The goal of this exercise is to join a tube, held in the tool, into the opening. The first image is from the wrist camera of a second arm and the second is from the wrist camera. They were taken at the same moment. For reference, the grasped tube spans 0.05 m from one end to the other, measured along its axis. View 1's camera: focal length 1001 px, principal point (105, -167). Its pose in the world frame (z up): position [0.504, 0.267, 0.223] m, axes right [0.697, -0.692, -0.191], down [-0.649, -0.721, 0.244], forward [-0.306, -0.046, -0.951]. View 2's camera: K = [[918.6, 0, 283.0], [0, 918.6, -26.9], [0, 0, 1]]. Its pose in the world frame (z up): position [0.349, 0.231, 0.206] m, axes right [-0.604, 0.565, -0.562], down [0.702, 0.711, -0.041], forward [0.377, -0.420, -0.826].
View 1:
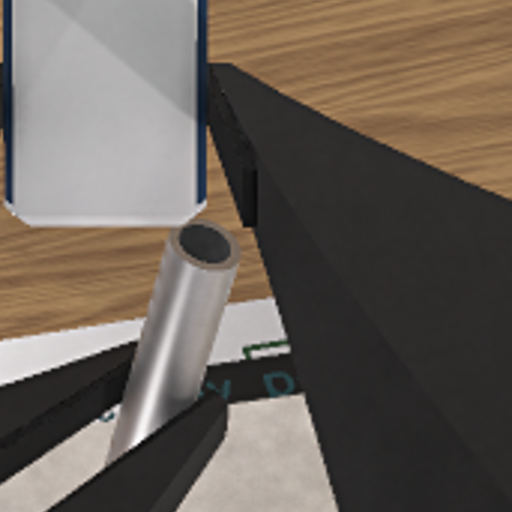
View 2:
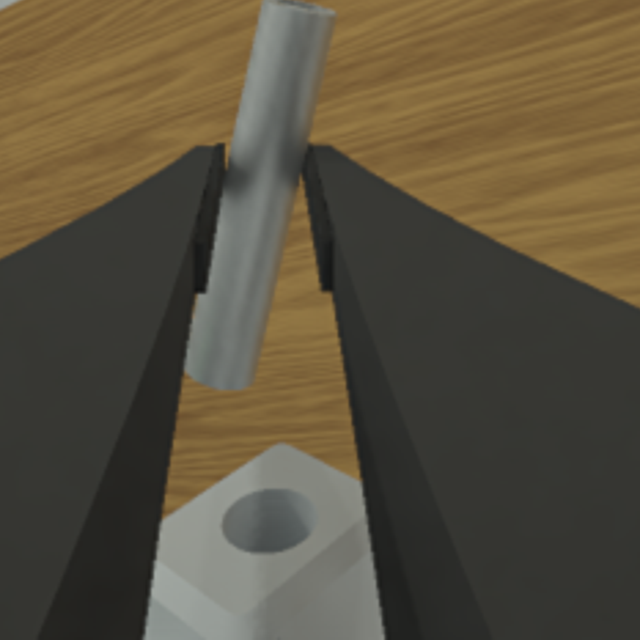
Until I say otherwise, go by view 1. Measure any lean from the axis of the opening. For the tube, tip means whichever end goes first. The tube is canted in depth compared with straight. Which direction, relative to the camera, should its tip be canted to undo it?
Away from the camera
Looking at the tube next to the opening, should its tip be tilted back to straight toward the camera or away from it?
Its tip should be tilted back away from the camera.
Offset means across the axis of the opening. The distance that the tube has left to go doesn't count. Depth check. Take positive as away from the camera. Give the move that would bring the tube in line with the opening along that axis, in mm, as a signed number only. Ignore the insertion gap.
-6.5
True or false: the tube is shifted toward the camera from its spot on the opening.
False
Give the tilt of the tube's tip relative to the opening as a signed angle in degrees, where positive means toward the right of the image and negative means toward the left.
+12°
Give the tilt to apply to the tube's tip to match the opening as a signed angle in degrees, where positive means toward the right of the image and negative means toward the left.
-12°
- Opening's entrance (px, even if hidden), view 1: (98, 177)
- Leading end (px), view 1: (204, 243)
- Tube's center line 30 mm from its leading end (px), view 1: (155, 412)
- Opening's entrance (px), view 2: (269, 519)
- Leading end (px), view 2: (219, 369)
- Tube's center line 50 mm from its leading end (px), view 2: (300, 7)
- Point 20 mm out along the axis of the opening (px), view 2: (254, 359)
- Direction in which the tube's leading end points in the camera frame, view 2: [-0.22, 0.97, 0.07]
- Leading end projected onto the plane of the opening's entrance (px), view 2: (227, 452)
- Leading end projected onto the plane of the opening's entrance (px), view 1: (205, 158)
